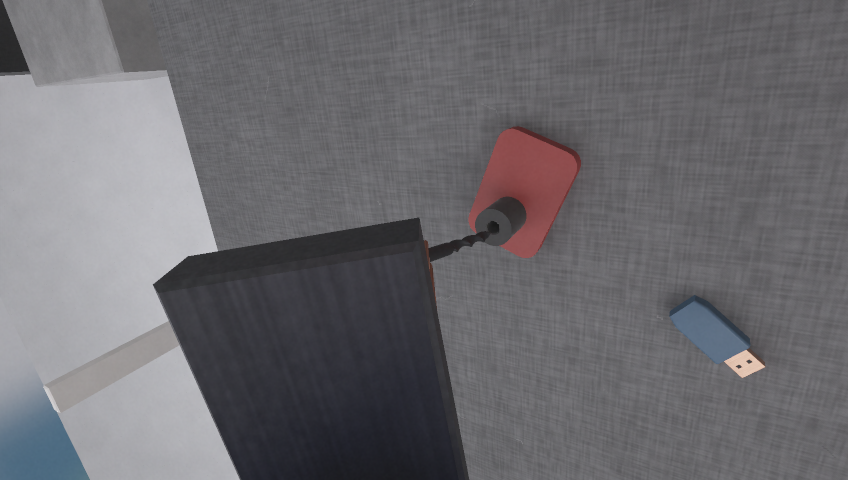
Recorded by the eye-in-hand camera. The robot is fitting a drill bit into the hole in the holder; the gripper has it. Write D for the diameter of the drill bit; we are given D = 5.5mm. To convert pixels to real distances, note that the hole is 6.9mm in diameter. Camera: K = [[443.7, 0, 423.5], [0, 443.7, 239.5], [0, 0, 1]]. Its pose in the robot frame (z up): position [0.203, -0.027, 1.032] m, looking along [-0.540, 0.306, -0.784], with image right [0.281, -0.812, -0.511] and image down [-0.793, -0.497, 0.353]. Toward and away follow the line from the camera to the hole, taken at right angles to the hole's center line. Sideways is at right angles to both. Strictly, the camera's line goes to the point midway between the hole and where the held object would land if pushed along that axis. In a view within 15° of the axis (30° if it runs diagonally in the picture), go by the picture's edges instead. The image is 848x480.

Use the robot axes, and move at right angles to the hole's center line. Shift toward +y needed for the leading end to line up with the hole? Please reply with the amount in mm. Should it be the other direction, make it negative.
1

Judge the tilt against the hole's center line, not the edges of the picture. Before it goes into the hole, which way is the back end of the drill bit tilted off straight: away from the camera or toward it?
The back end is tilted 8° toward the camera.

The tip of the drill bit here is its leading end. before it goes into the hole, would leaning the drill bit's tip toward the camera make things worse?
no

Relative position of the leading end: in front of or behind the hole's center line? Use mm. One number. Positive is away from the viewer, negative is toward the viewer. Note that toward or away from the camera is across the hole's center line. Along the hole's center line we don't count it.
-1

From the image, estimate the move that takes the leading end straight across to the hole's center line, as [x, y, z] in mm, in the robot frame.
[-0.1, 1.1, 0.0]

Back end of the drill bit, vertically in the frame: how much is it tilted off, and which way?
9°, up

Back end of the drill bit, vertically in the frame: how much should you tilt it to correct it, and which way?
9°, down

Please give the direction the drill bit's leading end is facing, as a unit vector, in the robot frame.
[-0.19, -0.10, -0.98]

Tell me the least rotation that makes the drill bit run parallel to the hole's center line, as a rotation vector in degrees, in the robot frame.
[6, -11, 0]

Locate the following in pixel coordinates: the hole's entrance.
(492, 227)

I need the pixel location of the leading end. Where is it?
(486, 235)

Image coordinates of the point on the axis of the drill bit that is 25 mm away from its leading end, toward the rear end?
(463, 243)

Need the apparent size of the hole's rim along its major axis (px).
14

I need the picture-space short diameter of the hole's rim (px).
12

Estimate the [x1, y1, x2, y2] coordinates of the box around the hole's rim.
[486, 221, 499, 234]

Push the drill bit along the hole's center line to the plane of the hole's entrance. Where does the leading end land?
(494, 228)
